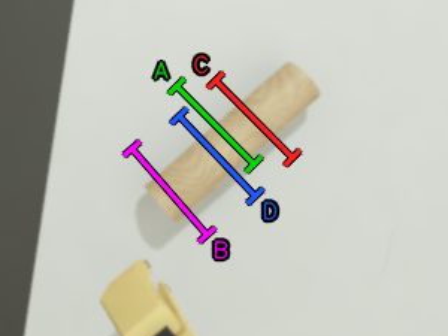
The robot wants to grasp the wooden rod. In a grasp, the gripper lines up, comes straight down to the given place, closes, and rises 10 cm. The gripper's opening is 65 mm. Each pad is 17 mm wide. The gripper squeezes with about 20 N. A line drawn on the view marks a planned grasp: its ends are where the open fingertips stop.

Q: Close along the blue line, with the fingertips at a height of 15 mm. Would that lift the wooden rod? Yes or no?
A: Yes
